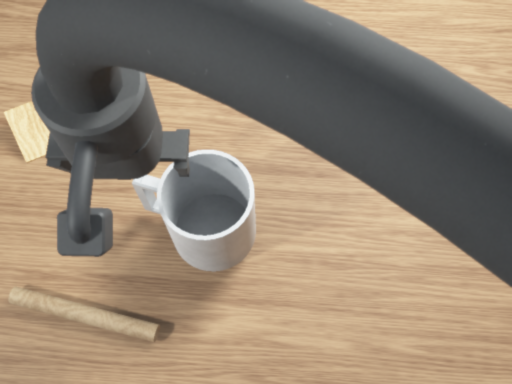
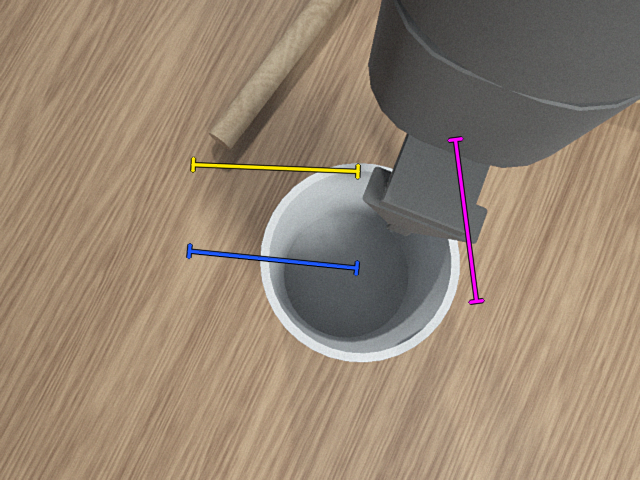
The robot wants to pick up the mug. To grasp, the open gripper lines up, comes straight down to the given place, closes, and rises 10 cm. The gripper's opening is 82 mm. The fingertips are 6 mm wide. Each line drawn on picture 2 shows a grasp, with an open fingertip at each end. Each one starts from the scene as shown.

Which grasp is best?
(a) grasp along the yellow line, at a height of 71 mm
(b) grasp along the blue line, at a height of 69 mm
(b)
